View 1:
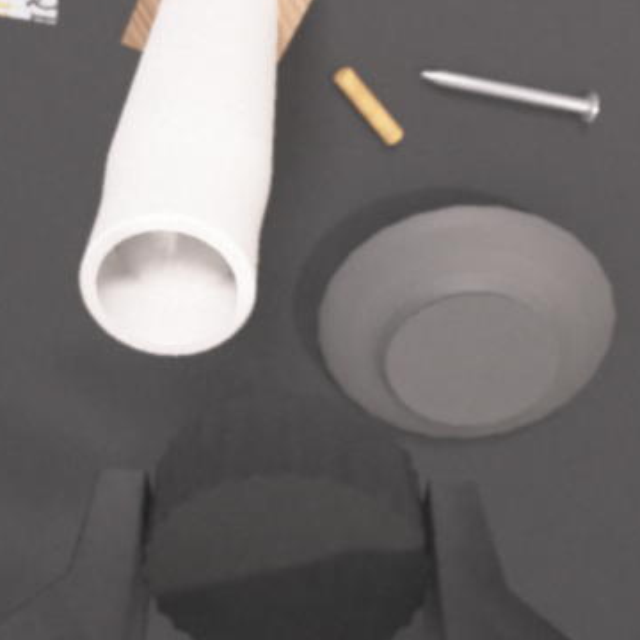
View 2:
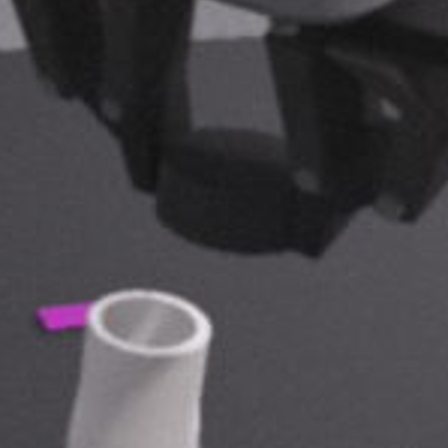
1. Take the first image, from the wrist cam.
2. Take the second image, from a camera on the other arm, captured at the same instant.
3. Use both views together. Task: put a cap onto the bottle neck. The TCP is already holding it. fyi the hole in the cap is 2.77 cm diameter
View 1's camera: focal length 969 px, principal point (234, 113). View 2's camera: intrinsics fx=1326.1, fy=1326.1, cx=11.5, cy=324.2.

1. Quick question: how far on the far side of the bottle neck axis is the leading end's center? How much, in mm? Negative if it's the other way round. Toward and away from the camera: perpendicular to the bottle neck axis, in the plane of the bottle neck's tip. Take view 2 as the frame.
-12
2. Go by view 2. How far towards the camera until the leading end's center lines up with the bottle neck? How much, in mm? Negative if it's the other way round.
-12
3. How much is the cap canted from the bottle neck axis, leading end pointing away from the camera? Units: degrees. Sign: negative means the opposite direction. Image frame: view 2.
0.1
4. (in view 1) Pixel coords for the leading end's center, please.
(285, 489)
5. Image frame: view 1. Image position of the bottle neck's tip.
(166, 289)
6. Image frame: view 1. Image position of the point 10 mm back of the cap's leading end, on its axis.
(285, 561)
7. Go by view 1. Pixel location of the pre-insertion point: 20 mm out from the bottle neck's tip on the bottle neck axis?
(148, 383)
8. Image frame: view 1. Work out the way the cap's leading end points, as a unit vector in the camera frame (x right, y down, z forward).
[0.05, -0.46, 0.89]
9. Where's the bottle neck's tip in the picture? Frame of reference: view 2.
(148, 321)
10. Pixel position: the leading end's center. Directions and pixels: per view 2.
(234, 216)
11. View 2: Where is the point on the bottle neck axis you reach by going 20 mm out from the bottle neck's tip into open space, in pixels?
(159, 240)
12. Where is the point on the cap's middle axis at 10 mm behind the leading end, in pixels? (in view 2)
(243, 169)
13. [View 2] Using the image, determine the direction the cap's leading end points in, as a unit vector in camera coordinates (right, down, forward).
[-0.07, 0.85, 0.53]
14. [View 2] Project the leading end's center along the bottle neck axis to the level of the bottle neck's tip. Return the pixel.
(211, 360)
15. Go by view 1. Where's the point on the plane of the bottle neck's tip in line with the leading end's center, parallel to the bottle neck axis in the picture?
(288, 310)
